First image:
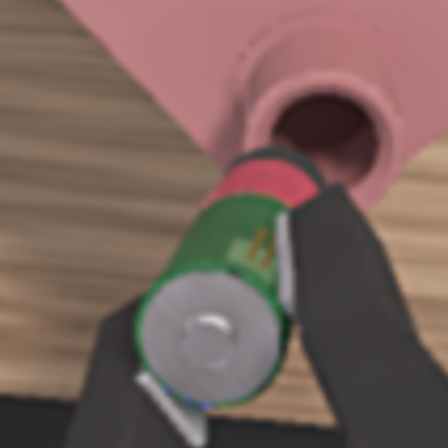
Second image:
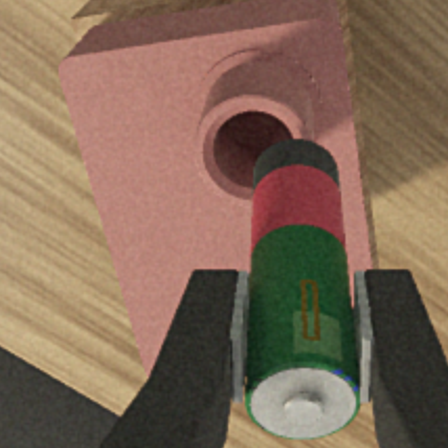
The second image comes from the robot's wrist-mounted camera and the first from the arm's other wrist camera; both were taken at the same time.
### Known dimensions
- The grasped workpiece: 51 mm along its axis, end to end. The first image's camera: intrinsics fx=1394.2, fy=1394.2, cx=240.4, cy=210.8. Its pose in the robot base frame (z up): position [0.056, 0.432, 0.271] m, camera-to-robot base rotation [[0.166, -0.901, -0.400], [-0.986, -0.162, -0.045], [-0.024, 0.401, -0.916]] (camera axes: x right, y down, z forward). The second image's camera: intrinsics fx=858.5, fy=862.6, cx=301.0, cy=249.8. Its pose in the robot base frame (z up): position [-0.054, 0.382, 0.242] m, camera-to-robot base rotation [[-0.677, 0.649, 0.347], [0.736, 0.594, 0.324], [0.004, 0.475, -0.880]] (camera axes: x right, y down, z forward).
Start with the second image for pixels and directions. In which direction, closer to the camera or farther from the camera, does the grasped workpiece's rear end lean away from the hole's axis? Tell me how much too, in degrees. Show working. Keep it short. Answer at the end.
If it were straight, the grasped workpiece would be seen about 23° from end-on
It's seen about 34° from end-on
Its rear end leans 34 - 23 = 11° farther from the camera, so its tip points closer to the camera
=> Farther, 11°

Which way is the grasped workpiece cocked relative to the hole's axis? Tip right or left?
Left
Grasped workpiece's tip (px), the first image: (274, 200)
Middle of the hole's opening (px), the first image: (324, 150)
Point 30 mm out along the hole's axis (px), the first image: (332, 248)
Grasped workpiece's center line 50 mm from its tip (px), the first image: (210, 338)
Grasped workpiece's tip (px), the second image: (296, 174)
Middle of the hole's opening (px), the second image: (253, 153)
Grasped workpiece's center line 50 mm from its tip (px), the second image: (303, 404)
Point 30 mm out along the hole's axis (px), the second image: (244, 232)
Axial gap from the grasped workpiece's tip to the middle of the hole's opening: 8.1 mm
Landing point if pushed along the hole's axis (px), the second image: (296, 155)
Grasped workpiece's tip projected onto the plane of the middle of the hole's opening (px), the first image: (274, 176)

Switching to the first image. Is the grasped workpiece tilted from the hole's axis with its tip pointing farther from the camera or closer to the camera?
Farther

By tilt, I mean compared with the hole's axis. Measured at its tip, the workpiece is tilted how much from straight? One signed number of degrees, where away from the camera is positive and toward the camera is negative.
+9°

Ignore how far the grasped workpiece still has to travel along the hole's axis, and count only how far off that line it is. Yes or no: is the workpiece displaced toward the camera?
No

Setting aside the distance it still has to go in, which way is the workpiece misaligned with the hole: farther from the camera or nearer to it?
Farther

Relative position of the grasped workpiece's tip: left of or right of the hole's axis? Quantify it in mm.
Left, 6.6 mm

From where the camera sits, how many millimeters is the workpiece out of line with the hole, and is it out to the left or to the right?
6.6 mm, to the left
